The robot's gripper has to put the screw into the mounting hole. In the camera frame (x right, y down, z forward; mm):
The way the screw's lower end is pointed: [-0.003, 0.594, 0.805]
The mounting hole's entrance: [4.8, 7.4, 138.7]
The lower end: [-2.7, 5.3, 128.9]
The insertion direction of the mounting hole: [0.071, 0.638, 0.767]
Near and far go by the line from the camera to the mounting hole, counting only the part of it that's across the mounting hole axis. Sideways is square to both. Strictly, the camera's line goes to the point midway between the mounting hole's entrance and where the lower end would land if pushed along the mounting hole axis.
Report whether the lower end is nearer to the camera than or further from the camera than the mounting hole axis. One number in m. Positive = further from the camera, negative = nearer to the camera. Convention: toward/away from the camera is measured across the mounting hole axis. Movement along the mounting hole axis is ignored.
-0.0041

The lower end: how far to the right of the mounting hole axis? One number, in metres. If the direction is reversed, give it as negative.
-0.0071

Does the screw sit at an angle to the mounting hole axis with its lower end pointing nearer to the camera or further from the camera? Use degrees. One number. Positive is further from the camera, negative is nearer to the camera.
+4

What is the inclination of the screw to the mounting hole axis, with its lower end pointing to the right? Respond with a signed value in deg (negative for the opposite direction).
-4
